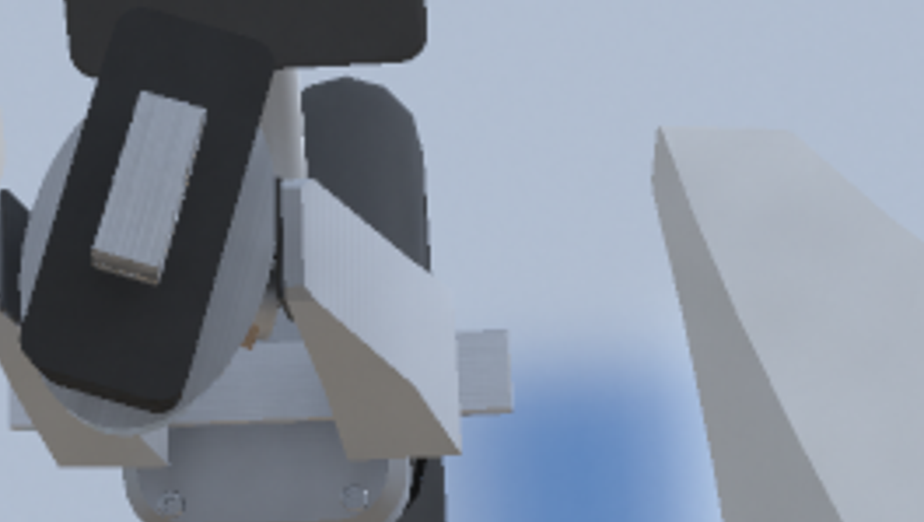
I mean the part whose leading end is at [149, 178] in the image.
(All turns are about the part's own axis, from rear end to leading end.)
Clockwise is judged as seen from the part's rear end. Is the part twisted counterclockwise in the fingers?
Yes
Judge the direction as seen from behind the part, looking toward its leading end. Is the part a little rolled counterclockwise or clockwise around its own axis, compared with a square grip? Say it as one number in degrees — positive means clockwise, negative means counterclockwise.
-17
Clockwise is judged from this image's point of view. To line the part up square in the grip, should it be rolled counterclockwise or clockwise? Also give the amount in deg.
Counterclockwise, 17°
